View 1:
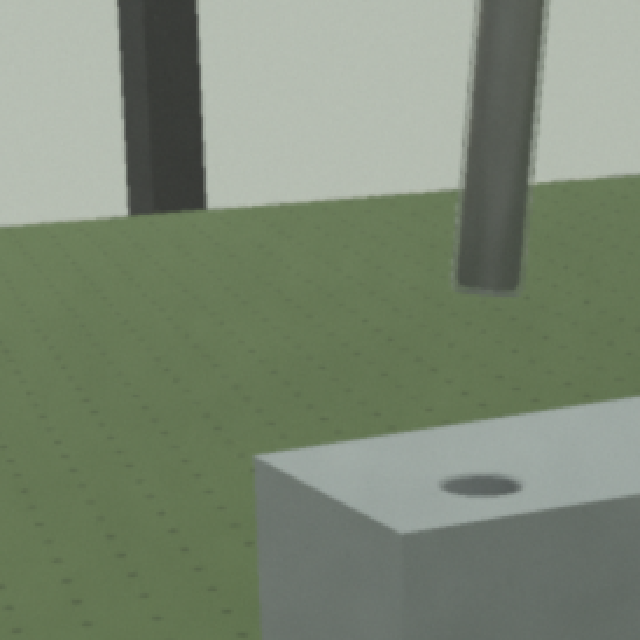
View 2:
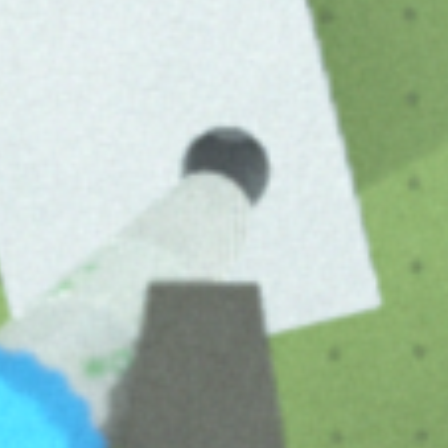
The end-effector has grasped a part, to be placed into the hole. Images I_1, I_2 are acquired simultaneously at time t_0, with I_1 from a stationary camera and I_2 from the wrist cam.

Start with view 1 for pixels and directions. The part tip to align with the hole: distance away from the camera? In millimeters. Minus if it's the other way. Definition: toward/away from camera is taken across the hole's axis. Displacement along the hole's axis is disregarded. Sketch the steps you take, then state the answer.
View 1: tip at (486, 292), hole at (481, 484)
View 2: tip at (206, 220), hole at (226, 171)
Let g be the gap along the axis, d the offset away from view 1's camera, and s the offset to the right in view 1
s ≈ 1.3 mm
In view 1 it looks 27.8 mm out along the axis: 0.96 g + 0.28 d = 27.8
In view 2 it looks -1.5 mm across the axis (right is positive): -0.99 d + 0.16 s = -1.5
Solving: g = 28.5 mm, d = 1.7 mm
Answer: -1.7
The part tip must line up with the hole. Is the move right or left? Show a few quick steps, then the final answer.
Tip at (486, 292), hole at (481, 484)
Gap along the axis ≈ 28.4 mm
Pushed straight in, it lands at (490, 480)
Its miss has a component of 9.0 px right
Scale that way ≈ 7.0 px/mm
Offset = 9.0 / 7.0 = 1.3 mm
Answer: left
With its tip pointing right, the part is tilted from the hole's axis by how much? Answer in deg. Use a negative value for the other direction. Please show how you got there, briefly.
Tip at (486, 292)
30 mm back along its center line: (504, 86)
If it were straight, that would be at (482, 87)
The difference has a component of 22.9 px right
At about 7.21 px/mm, that's 22.9 / 7.21 = 3.2 mm
Its tail end leans asin(3.2 / 30) = 6° that way, so its tip points left
Answer: -6
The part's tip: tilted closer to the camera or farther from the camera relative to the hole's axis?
closer
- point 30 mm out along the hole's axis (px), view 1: (477, 284)
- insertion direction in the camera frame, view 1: [0.07, 0.98, 0.19]
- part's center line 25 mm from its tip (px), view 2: (173, 258)
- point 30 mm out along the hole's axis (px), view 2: (217, 239)
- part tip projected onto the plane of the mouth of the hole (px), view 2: (216, 158)
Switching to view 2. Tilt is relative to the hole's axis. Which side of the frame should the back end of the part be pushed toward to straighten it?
Right
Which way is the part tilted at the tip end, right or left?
Right
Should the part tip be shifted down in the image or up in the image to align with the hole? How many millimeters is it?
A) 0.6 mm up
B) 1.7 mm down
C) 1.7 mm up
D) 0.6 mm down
B
